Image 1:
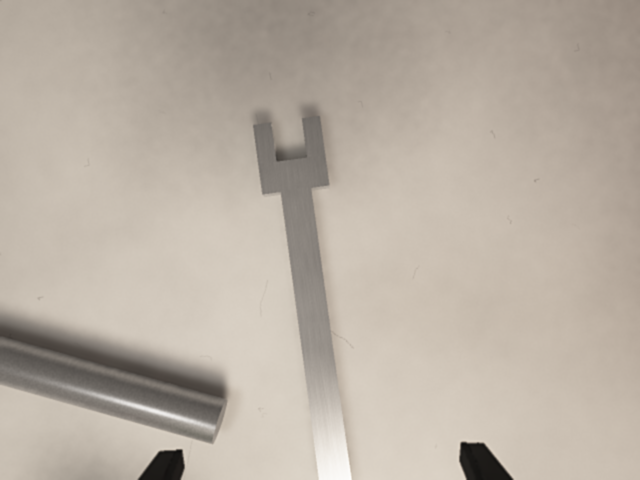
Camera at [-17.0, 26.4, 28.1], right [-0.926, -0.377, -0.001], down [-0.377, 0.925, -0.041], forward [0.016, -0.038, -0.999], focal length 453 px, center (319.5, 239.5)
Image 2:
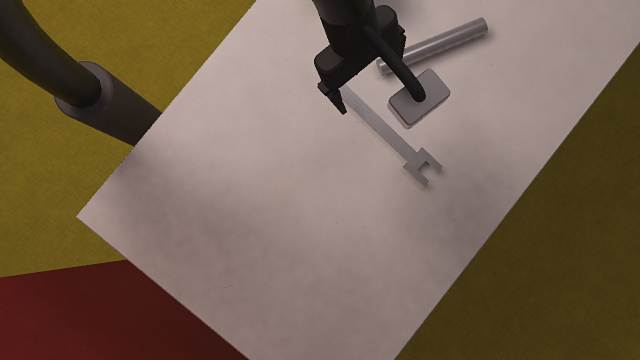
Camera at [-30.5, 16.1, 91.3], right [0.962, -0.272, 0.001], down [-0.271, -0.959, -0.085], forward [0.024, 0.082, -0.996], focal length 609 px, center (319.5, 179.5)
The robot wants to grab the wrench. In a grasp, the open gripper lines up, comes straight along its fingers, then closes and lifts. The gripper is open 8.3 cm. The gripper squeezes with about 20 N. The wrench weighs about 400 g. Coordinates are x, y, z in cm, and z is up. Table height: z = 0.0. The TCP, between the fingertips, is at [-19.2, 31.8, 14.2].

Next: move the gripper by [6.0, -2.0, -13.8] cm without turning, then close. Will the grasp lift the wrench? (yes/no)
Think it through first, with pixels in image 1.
Open fingertips: [174, 289] and [310, 286]
Their height above the table: 0.4 cm
Way in: a finger hits the wrench at [313, 296].
Answer: no

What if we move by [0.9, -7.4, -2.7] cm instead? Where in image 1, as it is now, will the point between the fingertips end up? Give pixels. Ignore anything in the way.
[374, 222]

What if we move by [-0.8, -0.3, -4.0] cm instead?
[344, 409]

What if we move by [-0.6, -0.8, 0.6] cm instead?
[351, 445]
